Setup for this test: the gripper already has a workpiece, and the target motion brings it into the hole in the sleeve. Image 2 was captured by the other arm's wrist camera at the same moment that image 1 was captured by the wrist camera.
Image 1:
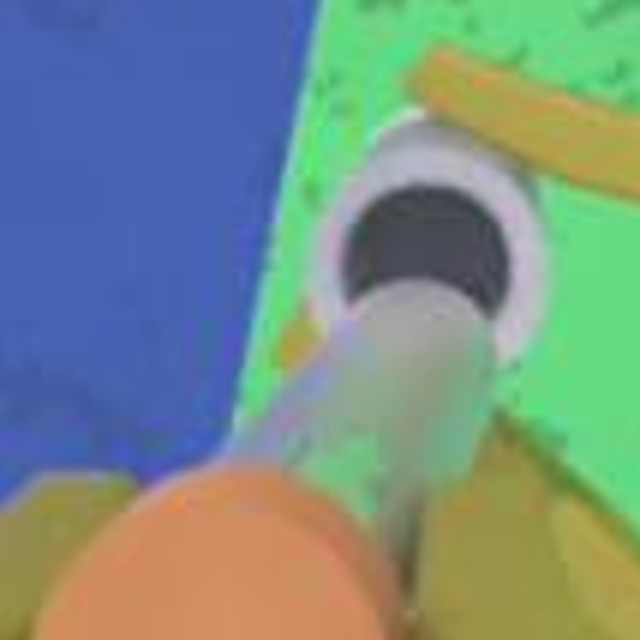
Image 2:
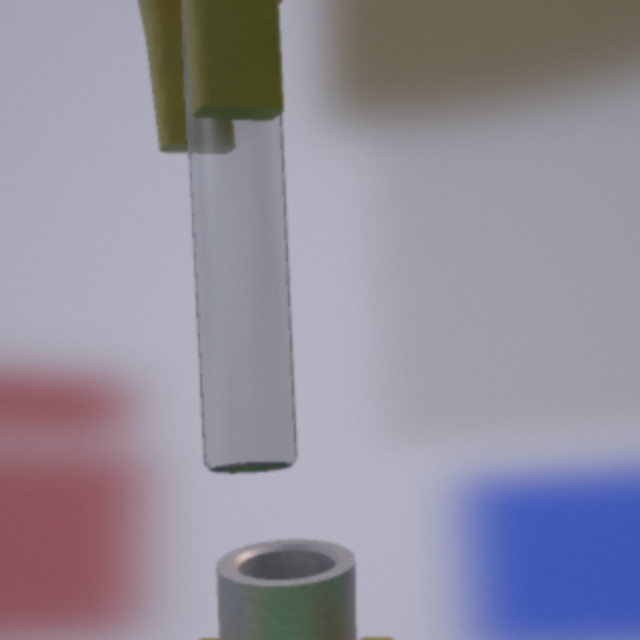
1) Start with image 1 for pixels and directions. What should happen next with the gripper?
Swing the workpiece's rear end 4 degrees to the right, pivoting on its tip. Shift the workpiece 5 mm toward the top of the picture. Then push it straight in.
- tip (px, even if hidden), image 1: (416, 366)
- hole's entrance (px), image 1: (425, 271)
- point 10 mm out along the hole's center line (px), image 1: (420, 290)
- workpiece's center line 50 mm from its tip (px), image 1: (306, 536)
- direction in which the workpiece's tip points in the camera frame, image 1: [0.07, 0.08, 0.99]
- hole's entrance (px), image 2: (286, 560)
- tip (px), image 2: (251, 467)
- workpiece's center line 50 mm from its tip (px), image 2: (235, 121)
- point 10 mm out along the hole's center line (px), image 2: (285, 496)
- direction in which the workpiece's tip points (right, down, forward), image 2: [0.04, 1.00, 0.04]
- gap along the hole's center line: 15 mm
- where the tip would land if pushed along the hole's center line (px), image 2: (254, 565)
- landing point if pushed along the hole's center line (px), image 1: (424, 331)
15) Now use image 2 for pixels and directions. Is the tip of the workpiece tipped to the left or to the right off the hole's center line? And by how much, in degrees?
right, 1 degree
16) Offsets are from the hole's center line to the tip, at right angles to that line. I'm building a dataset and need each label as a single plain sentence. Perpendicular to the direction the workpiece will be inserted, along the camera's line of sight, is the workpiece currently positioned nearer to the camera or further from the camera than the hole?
It is positioned nearer to the camera.
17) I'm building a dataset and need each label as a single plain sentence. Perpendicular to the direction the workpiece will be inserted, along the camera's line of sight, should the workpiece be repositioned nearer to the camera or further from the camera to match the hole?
It should be repositioned further from the camera.
